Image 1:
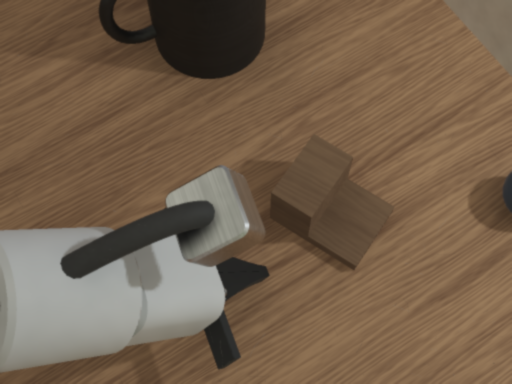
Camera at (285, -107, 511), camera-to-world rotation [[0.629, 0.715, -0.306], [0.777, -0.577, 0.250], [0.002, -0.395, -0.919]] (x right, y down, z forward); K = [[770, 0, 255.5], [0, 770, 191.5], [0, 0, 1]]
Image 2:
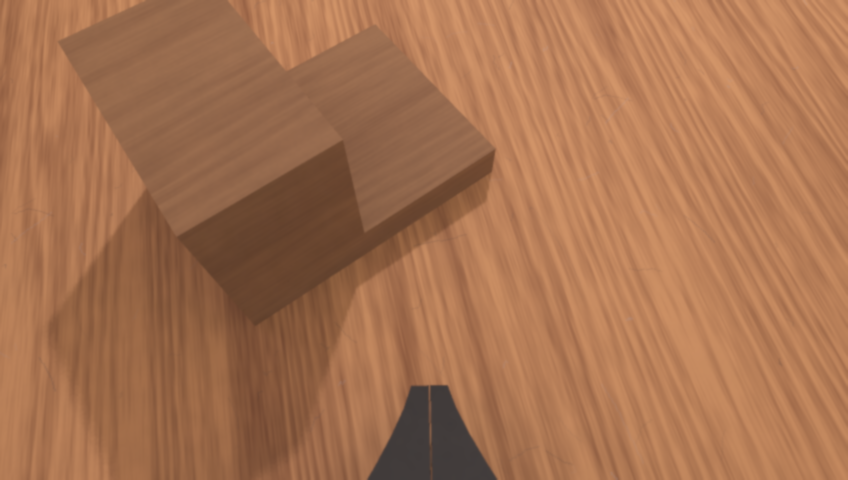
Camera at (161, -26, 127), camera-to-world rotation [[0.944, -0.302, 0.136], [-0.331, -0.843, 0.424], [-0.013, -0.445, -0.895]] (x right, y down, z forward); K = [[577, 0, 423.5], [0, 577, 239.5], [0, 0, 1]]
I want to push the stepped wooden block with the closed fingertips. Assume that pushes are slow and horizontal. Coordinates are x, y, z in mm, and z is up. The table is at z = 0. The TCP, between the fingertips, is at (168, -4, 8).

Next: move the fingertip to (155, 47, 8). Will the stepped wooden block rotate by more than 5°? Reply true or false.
false

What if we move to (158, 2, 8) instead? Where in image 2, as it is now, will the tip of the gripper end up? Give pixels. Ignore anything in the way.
(375, 387)

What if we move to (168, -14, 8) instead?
(446, 449)

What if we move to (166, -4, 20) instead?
(423, 390)
